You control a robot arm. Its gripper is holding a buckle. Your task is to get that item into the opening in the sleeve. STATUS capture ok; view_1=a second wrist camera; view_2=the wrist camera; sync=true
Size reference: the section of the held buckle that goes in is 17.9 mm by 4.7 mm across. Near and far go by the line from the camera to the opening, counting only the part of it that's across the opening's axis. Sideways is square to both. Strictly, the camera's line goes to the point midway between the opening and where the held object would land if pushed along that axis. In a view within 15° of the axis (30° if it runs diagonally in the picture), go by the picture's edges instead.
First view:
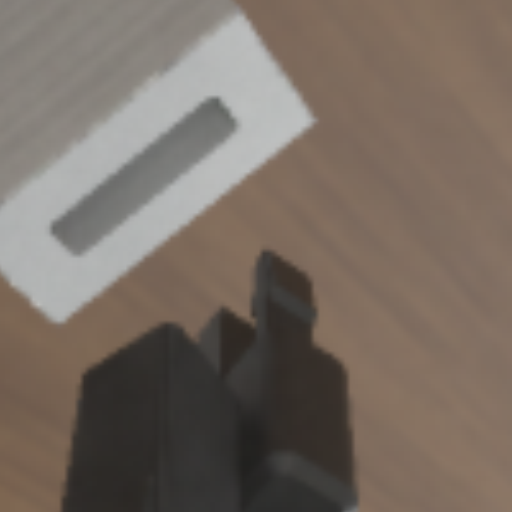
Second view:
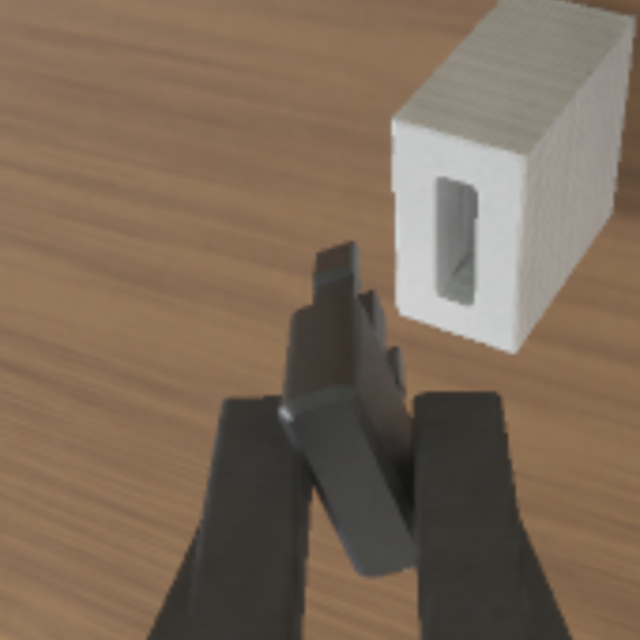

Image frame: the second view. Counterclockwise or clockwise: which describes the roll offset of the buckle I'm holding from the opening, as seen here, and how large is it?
Counterclockwise, 22°.
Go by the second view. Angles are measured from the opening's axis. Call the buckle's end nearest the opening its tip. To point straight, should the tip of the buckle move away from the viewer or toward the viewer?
toward
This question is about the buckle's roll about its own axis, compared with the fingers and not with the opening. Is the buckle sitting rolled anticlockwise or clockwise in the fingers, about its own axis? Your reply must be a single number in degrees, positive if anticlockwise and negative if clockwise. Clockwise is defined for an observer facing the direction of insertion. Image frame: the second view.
19
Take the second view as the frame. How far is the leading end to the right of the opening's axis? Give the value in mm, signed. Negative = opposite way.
-4.1
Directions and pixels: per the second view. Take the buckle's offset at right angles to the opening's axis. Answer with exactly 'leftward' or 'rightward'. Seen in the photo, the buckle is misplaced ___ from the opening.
leftward
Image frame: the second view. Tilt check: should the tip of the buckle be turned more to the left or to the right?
right
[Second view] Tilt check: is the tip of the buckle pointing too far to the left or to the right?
left
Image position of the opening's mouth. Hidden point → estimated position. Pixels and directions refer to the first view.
(144, 178)
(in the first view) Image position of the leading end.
(232, 332)
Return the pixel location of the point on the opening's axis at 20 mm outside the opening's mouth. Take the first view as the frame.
(248, 326)
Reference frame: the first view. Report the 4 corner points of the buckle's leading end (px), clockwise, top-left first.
(266, 247), (311, 277), (200, 411), (155, 384)
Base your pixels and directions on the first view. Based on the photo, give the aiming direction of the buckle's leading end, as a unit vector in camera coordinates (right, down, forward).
[0.01, -0.57, 0.82]
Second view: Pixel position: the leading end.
(360, 306)
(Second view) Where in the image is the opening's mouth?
(455, 244)
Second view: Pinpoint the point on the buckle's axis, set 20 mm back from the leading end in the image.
(359, 398)
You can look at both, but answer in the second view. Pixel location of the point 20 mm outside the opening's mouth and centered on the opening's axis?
(375, 345)
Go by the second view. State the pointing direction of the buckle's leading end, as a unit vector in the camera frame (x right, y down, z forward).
[0.01, -0.57, 0.82]
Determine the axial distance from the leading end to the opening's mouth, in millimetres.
16.6
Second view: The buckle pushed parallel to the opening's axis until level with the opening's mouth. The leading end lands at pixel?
(427, 224)
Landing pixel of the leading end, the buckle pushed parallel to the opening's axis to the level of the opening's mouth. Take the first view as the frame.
(148, 211)
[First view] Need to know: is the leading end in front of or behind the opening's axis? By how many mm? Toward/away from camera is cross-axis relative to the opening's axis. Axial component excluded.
3.9 mm behind
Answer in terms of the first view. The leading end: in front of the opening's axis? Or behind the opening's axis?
Behind
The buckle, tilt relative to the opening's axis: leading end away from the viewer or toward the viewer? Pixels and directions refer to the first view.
Away
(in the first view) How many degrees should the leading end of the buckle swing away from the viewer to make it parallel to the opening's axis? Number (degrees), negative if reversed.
-29
